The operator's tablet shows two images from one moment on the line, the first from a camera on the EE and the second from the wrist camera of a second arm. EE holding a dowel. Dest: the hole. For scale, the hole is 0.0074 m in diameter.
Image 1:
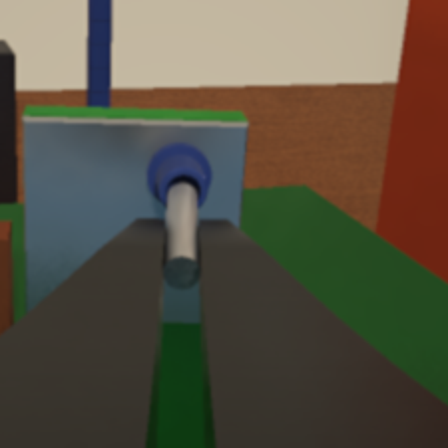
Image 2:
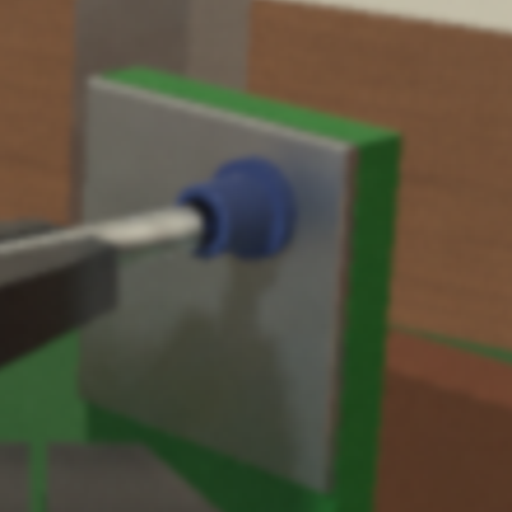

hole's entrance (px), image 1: (183, 191)
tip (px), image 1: (182, 197)
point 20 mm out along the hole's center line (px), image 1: (193, 228)
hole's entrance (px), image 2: (199, 222)
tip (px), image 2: (186, 228)
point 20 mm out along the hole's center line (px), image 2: (95, 249)
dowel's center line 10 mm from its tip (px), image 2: (130, 240)
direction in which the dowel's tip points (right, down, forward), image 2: [0.79, -0.18, 0.59]
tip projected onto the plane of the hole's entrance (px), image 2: (196, 225)
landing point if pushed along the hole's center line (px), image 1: (181, 193)

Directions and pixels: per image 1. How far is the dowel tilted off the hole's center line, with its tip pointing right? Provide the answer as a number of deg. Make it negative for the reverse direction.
5.1

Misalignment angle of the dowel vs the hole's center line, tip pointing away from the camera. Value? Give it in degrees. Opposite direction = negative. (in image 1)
1.4
